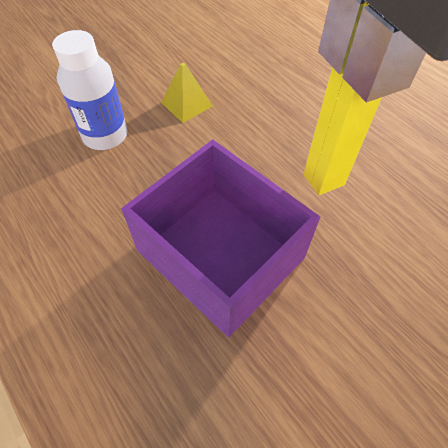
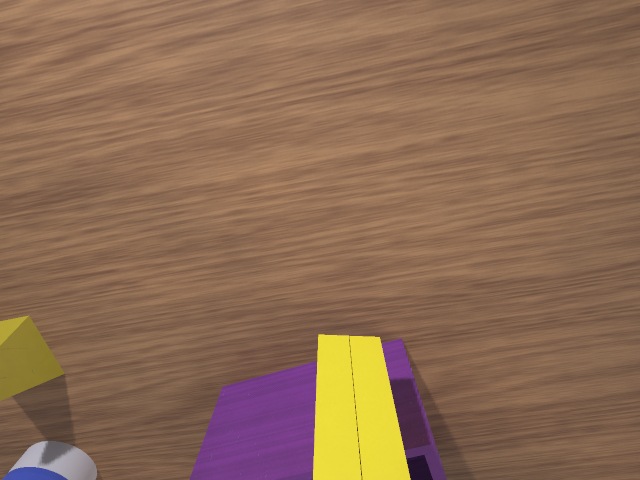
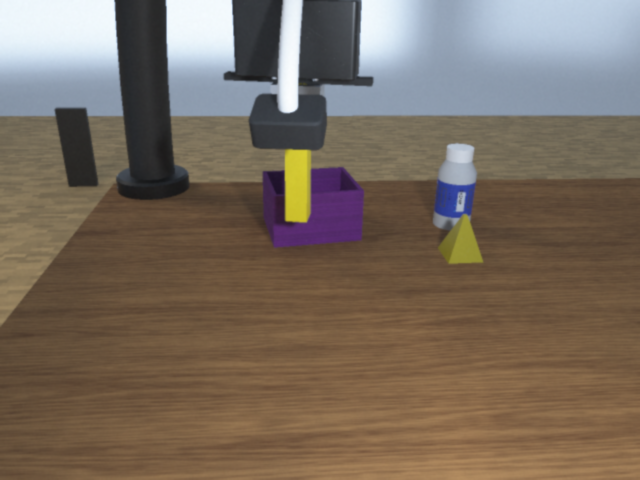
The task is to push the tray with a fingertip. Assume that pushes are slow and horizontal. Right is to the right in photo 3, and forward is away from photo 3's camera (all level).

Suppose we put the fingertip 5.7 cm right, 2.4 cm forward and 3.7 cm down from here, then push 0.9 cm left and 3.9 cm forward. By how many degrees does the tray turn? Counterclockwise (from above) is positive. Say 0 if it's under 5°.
19
